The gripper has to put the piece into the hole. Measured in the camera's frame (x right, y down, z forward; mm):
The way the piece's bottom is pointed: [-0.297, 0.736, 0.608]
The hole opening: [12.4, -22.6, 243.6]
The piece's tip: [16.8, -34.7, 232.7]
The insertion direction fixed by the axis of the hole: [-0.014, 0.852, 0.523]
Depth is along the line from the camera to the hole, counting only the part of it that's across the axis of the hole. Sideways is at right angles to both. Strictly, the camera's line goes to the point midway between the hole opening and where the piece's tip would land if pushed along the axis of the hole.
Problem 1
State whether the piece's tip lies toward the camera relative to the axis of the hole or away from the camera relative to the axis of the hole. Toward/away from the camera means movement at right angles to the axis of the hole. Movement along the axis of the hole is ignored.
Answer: toward
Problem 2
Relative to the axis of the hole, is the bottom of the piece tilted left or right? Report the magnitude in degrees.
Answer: 17 degrees left
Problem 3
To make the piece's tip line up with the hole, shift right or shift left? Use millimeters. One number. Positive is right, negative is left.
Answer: -4
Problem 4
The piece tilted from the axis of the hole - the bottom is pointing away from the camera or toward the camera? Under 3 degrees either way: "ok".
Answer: away
